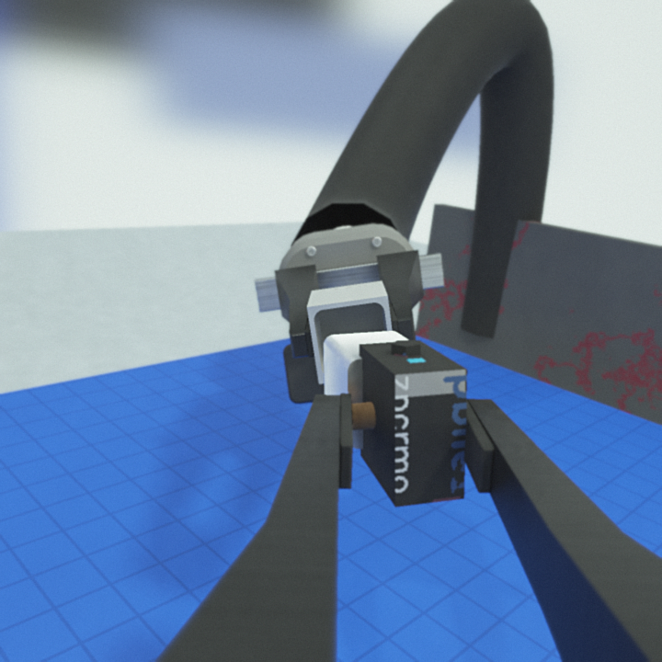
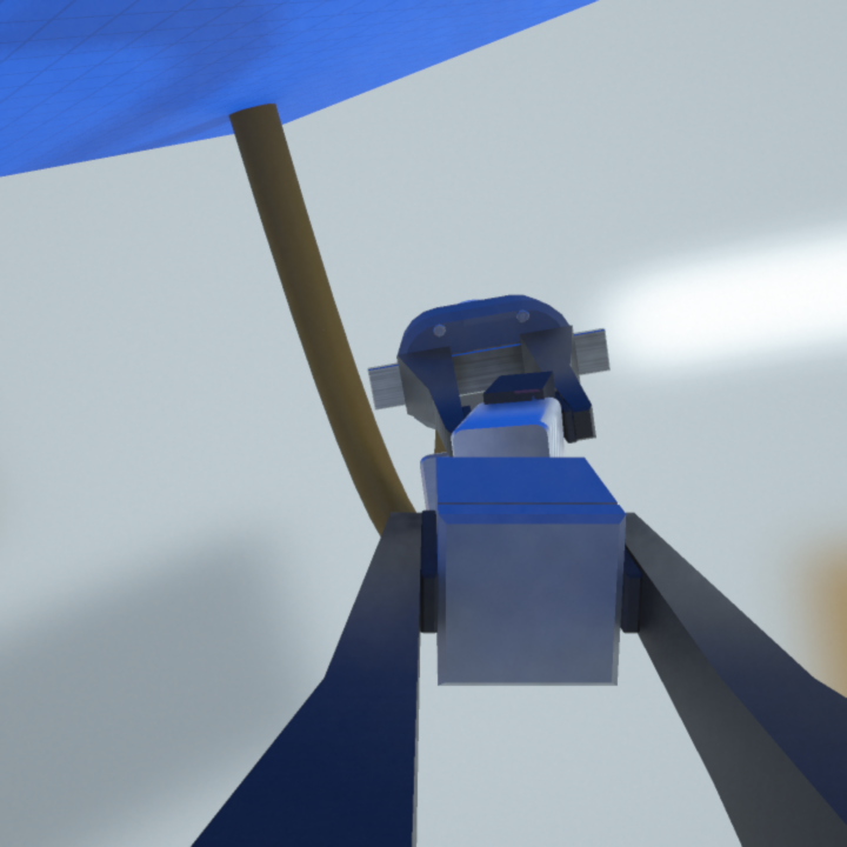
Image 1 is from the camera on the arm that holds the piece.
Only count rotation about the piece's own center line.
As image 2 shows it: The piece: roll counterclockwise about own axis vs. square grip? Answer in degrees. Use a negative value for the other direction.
-3
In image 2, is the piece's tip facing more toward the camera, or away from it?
Toward
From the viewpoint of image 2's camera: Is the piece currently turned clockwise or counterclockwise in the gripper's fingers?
Clockwise
